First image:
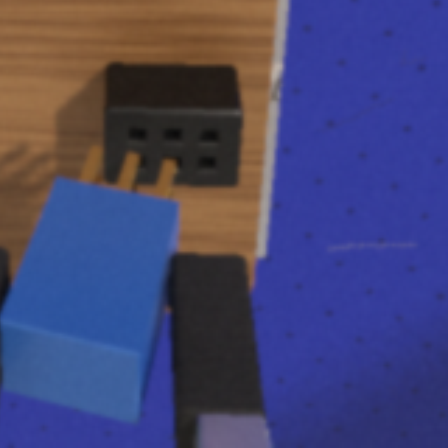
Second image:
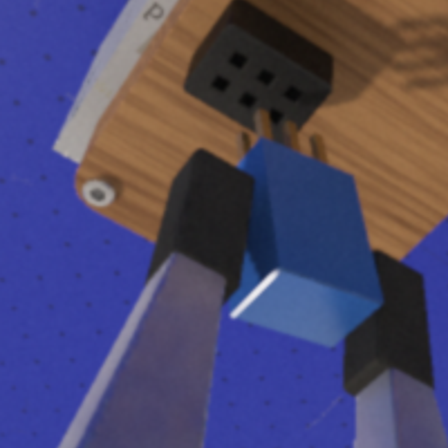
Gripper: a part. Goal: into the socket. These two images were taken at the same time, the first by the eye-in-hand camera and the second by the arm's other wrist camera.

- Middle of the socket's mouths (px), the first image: (172, 150)
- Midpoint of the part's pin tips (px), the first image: (133, 172)
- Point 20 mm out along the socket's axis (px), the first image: (178, 264)
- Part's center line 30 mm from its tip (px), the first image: (74, 352)
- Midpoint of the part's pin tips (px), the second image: (279, 136)
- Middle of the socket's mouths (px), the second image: (257, 90)
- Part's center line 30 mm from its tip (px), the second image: (304, 293)
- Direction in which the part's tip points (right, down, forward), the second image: [-0.09, -0.71, 0.70]
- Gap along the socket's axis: 6 mm
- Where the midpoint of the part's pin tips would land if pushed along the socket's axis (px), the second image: (281, 115)
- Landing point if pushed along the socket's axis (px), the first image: (132, 141)
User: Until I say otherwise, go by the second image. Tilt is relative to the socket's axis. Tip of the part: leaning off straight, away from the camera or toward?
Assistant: Toward
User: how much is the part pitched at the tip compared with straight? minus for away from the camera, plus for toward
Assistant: +8°
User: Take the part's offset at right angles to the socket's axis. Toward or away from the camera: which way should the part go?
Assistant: Toward the camera
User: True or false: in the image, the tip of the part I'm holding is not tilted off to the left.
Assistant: False
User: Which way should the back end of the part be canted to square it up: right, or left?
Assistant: It should be canted left.
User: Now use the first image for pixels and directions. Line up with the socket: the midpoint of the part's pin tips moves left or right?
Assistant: Right
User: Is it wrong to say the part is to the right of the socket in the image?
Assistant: Yes
